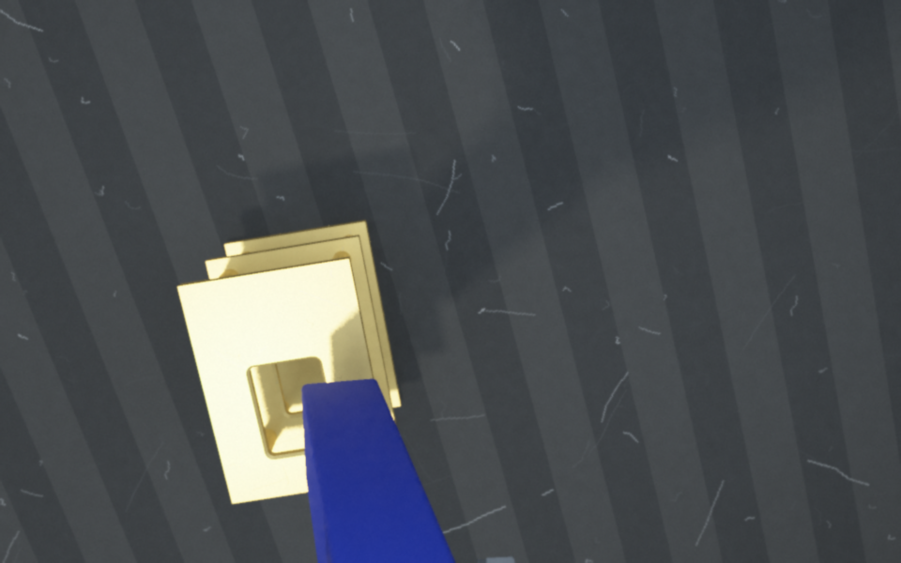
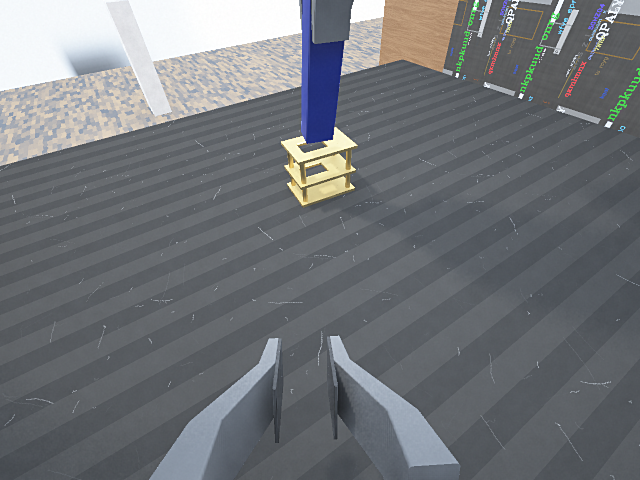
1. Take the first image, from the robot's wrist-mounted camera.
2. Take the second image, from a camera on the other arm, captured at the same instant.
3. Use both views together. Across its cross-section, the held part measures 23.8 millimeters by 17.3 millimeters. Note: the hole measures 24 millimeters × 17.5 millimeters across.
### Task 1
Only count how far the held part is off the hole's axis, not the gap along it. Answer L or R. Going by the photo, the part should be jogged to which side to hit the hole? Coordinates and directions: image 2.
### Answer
L
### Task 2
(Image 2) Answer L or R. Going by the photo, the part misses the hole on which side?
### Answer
R
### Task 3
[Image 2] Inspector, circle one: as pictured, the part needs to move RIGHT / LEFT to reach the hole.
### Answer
Left
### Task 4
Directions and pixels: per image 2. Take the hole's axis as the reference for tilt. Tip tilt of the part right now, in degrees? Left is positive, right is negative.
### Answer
+5°
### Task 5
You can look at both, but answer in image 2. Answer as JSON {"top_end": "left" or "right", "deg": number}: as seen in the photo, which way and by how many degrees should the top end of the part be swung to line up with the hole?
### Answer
{"top_end": "left", "deg": 5}
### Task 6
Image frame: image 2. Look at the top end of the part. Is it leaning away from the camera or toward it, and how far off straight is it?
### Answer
Toward the camera, 11 degrees
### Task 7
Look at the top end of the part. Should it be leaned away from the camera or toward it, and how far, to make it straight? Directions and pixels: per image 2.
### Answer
Away from the camera, 11 degrees
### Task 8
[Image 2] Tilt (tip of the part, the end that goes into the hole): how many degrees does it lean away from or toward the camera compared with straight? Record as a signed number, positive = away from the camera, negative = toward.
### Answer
11°
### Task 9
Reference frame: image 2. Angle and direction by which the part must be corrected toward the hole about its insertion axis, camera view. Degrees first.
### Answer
9° counterclockwise
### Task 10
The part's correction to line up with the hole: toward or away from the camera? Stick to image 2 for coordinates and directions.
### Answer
Away
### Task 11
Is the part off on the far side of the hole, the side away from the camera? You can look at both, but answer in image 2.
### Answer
No
